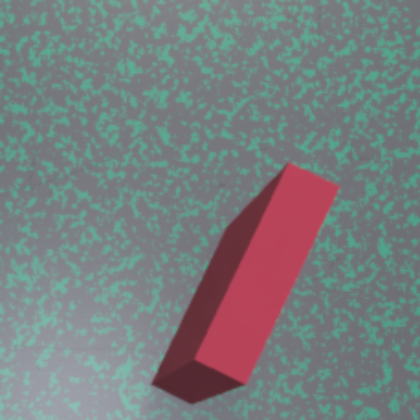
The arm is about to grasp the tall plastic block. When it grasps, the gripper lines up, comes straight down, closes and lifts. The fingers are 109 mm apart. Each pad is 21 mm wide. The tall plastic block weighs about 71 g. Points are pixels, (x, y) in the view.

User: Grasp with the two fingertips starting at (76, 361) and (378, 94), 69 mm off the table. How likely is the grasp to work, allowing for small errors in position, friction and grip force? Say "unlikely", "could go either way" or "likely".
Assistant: could go either way
